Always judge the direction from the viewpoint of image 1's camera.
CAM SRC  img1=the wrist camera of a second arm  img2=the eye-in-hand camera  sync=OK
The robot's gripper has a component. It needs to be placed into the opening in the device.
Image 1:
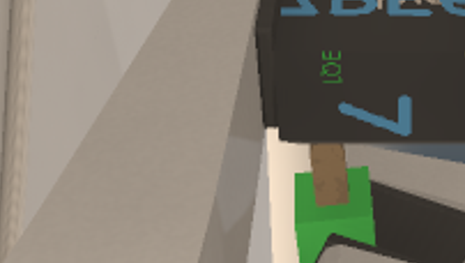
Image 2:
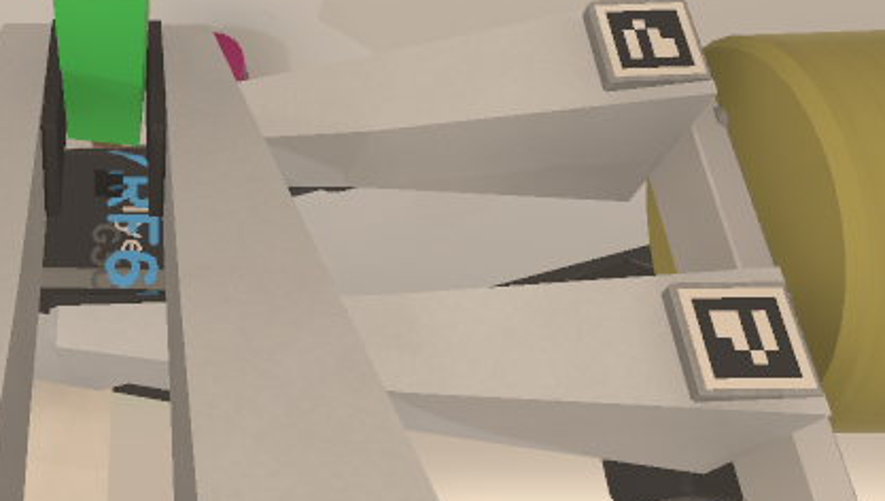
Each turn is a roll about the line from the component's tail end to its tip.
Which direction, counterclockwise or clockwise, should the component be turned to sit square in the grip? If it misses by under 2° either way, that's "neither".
clockwise
